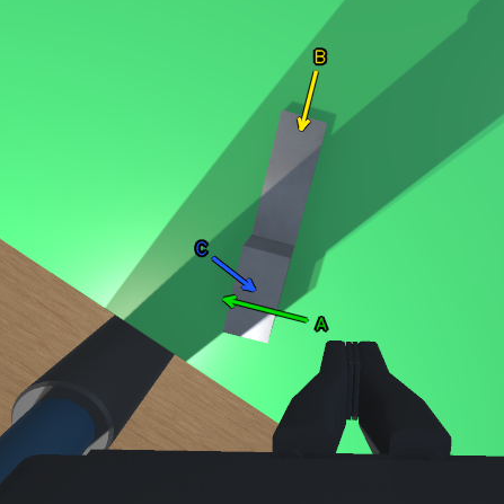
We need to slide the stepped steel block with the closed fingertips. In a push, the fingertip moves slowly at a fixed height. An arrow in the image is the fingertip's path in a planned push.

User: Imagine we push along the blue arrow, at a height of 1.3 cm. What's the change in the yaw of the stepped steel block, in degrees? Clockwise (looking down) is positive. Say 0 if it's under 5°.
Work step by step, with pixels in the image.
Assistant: The push goes from [213, 258] to [253, 289].
In the image, it goes mostly right.
The center of mass is at [267, 258].
The push's line passes below the center of mass.
Pushing right, below the center of mass, turns it counterclockwise.
Answer: -21
